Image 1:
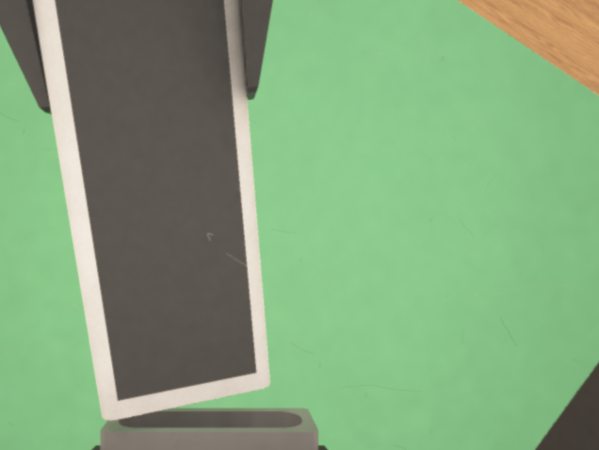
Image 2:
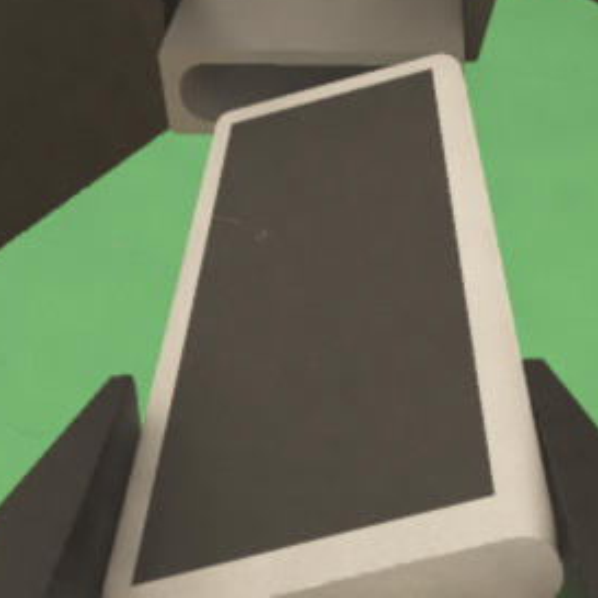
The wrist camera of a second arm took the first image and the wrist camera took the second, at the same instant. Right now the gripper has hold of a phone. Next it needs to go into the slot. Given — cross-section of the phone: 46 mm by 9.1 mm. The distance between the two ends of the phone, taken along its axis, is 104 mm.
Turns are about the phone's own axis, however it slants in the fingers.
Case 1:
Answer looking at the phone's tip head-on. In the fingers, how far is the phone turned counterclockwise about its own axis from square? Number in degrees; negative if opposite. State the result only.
-15

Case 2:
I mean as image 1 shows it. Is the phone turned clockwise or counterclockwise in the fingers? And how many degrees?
Counterclockwise, 15°

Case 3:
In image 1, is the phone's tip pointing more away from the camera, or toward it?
Away

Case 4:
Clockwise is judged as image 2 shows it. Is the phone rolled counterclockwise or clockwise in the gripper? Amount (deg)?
Counterclockwise, 15°

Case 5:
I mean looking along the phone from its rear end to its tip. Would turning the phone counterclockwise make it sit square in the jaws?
No
